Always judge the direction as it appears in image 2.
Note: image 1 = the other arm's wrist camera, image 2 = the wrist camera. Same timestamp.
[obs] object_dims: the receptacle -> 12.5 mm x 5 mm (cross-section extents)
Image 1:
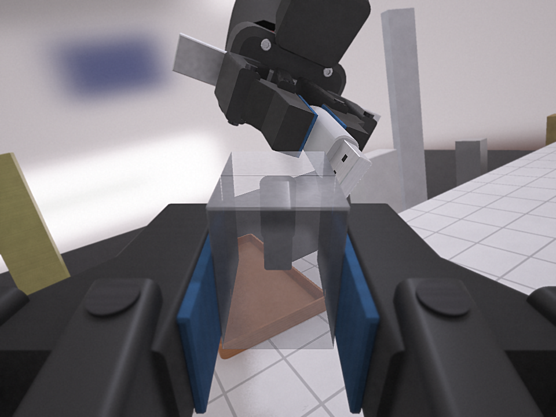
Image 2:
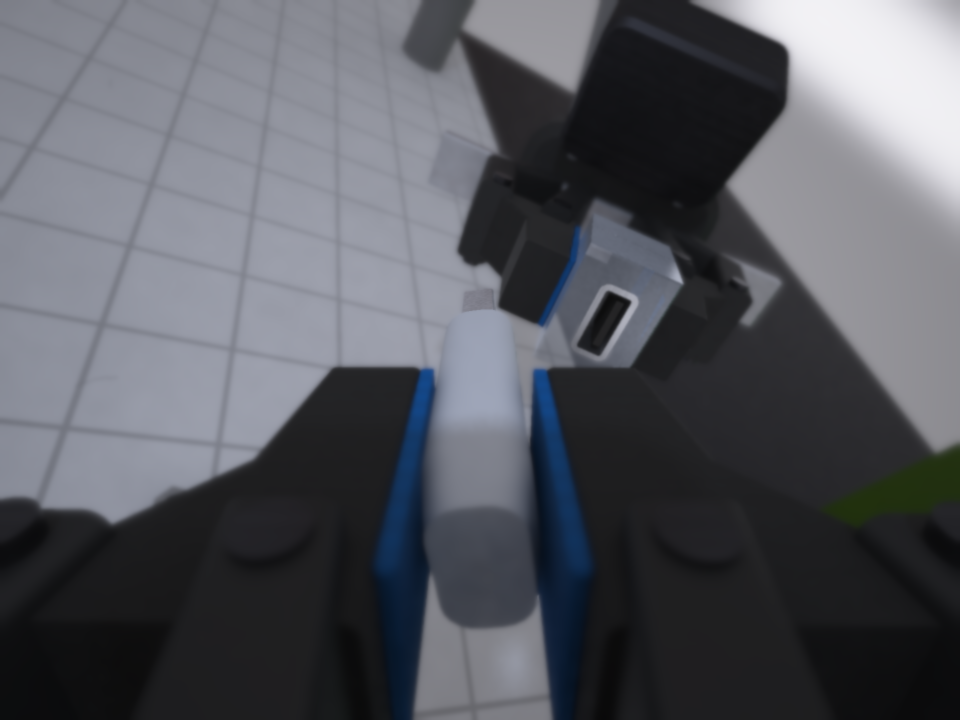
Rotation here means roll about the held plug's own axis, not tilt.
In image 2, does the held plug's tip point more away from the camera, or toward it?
away

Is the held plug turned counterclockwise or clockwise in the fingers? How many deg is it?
counterclockwise, 8°
